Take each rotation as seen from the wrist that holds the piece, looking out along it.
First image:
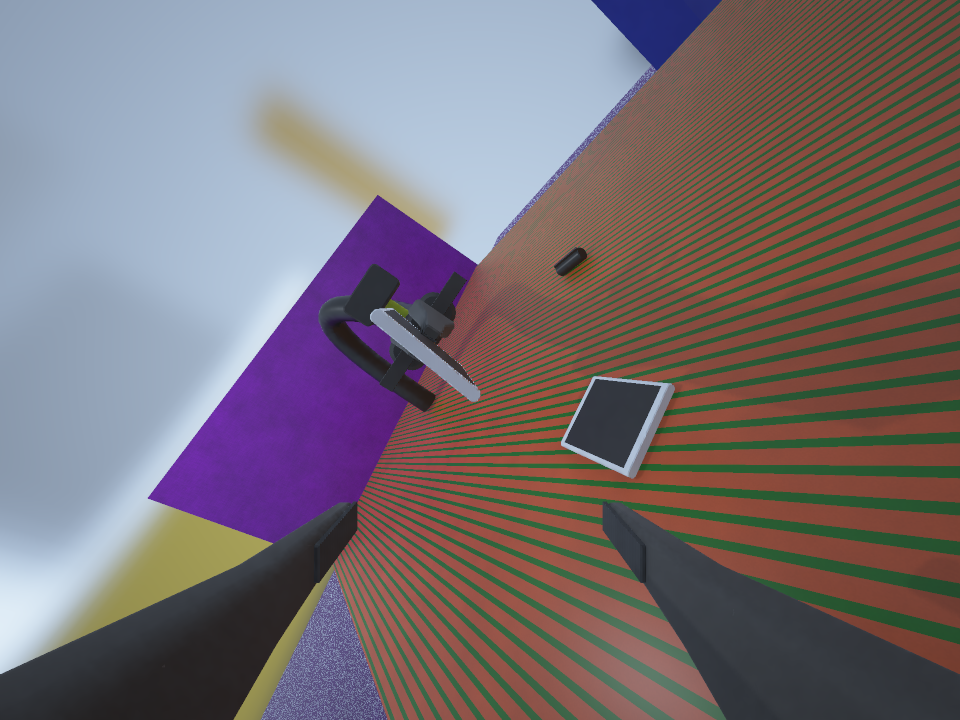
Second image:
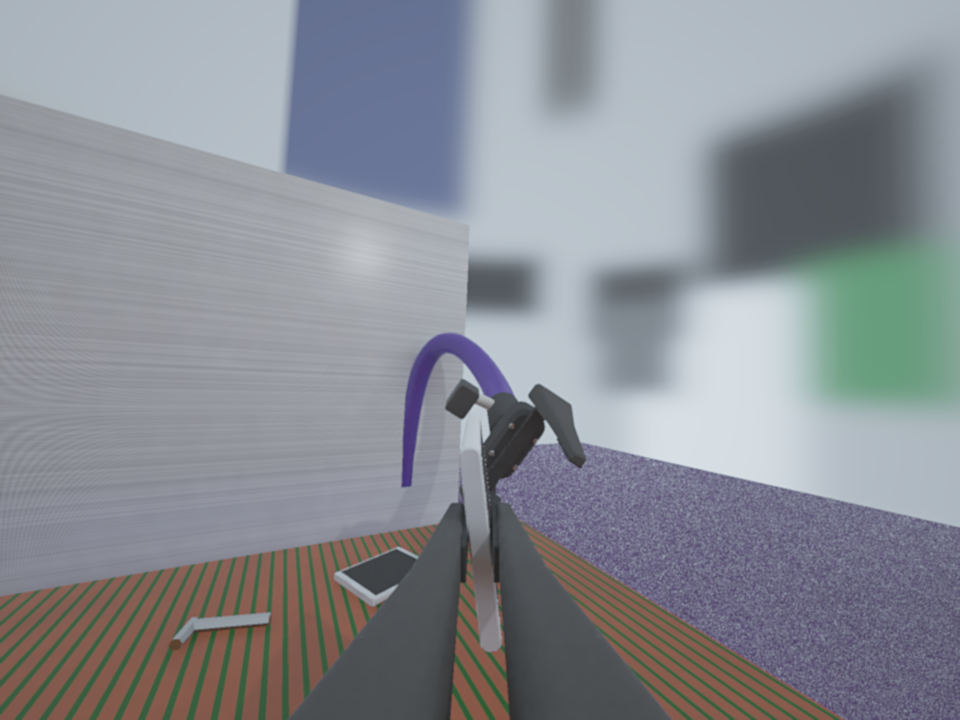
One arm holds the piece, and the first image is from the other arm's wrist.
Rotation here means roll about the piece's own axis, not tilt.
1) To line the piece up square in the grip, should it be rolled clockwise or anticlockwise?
clockwise
